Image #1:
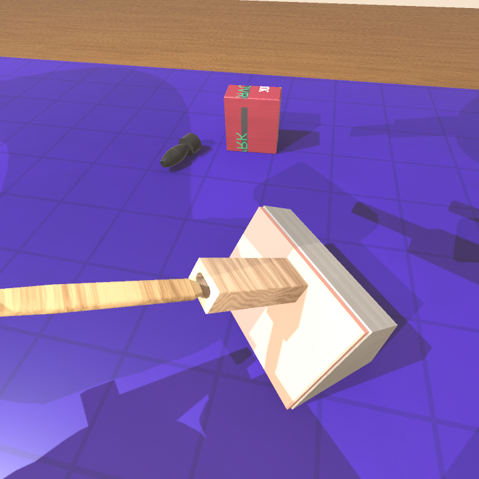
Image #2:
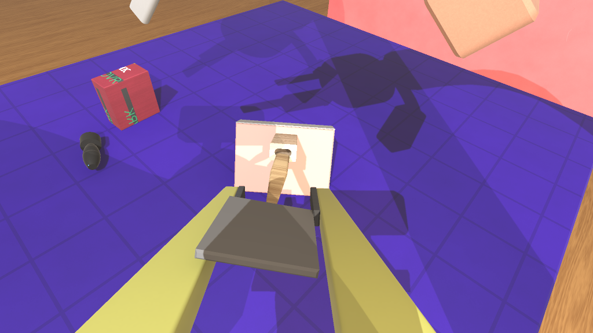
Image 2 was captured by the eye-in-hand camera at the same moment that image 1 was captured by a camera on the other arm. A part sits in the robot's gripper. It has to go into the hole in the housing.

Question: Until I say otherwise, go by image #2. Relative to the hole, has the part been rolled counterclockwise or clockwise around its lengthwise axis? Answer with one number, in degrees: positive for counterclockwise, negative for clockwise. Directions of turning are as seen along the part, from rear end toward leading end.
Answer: -6
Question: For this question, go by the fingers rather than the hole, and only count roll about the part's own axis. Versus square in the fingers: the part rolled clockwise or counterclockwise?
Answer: clockwise
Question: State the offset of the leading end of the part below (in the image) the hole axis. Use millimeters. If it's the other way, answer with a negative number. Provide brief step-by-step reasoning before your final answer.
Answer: Leading end at (283, 155), hole at (283, 152)
Gap along the axis ≈ 0.8 mm
Pushed straight in, it lands at (283, 154)
Its miss has a component of 2.2 px down in the image
Scale that way ≈ 1.55 px/mm
Offset = 2.2 / 1.55 = 1.4 mm
So: 1.4
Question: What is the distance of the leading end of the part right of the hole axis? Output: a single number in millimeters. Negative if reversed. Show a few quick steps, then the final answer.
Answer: Leading end at (283, 155), hole at (283, 152)
Gap along the axis ≈ 0.8 mm
Pushed straight in, it lands at (283, 154)
Its miss has a component of 0.1 px right
Scale that way ≈ 1.58 px/mm
Offset = 0.1 / 1.58 = 0.1 mm
So: 0.1
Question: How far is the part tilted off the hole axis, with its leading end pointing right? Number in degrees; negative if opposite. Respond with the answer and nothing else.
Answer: 0
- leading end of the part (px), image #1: (199, 288)
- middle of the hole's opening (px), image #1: (202, 285)
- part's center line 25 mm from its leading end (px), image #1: (129, 293)
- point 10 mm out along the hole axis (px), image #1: (177, 286)
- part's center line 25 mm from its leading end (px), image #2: (280, 164)
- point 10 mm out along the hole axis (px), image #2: (282, 155)
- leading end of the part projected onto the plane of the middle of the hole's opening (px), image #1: (201, 288)
